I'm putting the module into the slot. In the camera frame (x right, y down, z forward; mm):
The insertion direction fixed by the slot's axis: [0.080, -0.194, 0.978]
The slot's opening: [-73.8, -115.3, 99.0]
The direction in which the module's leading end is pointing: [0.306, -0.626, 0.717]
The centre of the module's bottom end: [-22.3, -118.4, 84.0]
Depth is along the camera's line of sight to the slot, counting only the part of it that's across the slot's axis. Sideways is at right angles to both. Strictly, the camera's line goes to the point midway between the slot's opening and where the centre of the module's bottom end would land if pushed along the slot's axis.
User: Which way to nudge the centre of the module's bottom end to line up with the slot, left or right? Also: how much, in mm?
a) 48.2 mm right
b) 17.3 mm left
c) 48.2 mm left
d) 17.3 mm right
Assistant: c

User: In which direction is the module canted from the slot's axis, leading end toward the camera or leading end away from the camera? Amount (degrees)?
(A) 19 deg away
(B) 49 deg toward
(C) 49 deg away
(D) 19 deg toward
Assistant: A

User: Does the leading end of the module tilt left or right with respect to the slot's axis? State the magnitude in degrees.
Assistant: Right, 27 deg
